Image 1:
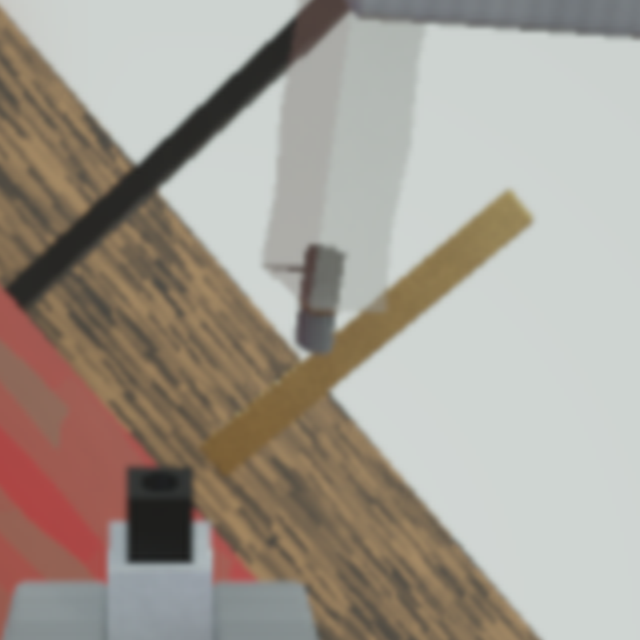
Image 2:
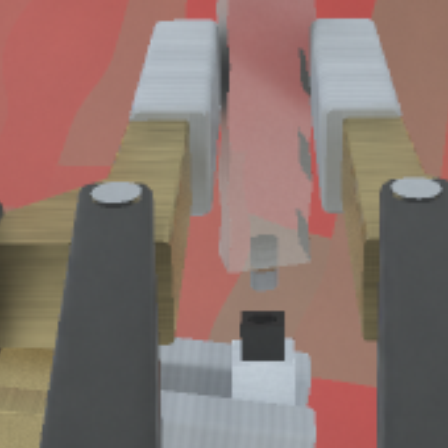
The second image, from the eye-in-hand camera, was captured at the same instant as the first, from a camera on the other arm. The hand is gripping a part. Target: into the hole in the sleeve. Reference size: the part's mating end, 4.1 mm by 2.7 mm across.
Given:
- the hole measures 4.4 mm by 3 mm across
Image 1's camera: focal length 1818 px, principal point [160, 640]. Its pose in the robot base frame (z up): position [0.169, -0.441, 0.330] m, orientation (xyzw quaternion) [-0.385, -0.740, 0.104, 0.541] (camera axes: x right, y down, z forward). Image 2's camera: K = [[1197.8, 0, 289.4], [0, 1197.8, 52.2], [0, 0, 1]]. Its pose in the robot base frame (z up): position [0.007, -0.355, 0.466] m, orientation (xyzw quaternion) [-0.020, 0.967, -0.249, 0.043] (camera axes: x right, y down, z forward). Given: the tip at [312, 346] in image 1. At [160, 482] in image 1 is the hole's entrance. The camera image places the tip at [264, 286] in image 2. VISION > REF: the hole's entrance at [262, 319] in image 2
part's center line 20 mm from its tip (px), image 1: [348, 94]
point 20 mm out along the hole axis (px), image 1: [160, 247]
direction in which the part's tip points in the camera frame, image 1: [-0.10, 0.89, 0.44]
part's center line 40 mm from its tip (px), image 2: [265, 31]
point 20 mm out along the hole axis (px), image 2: [260, 202]
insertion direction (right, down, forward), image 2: [0.01, 0.97, 0.25]
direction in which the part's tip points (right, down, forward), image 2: [-0.01, 0.94, 0.35]
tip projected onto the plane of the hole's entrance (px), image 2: [265, 357]
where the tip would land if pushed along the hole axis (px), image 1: [306, 480]

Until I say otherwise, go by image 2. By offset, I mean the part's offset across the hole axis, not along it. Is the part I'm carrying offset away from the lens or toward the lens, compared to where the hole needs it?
It's offset toward the lens.

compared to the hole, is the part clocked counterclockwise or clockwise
counterclockwise

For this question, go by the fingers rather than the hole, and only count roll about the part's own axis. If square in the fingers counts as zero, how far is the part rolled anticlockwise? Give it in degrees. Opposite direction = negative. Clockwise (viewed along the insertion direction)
15

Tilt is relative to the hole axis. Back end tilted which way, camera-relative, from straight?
Toward the camera.

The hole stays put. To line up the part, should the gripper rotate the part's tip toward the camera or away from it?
Rotate the tip 6° toward the camera.

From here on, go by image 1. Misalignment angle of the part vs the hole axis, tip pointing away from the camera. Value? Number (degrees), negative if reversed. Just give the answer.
-1

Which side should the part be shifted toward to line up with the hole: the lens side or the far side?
the lens side

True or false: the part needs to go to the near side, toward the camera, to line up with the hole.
True

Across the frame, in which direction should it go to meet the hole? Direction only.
left

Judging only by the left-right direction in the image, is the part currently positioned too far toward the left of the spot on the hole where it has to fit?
No
